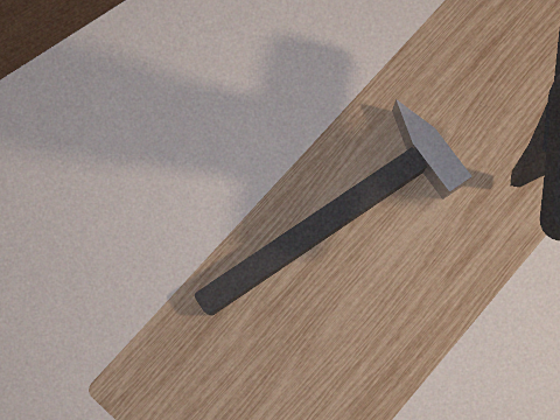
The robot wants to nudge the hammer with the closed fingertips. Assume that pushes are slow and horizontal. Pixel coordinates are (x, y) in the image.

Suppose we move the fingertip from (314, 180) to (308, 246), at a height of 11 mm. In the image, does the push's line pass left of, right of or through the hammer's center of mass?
Left of it

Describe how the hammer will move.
It slides, and turns counterclockwise by about 10° (seen from above).
